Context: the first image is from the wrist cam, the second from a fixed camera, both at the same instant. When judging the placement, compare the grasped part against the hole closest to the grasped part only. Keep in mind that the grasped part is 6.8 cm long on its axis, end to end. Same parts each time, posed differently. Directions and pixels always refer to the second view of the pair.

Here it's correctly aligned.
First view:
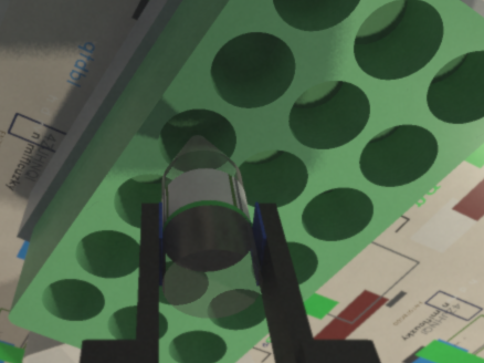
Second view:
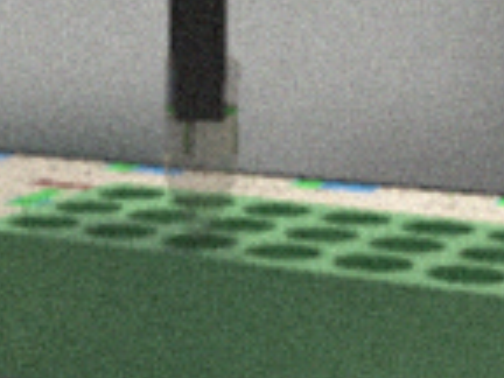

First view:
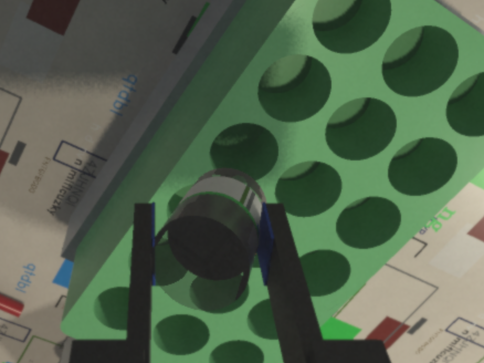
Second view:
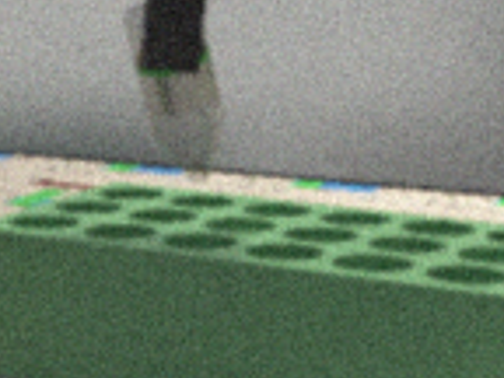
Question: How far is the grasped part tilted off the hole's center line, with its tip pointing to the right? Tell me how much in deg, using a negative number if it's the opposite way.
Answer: 12

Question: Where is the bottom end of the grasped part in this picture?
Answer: (199, 179)

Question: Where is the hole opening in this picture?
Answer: (199, 241)

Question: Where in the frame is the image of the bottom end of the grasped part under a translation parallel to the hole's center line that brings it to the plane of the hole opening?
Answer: (198, 244)

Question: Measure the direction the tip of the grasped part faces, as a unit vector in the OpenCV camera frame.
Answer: [0.21, 0.82, 0.53]

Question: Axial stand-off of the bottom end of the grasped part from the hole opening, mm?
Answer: 24.7 mm
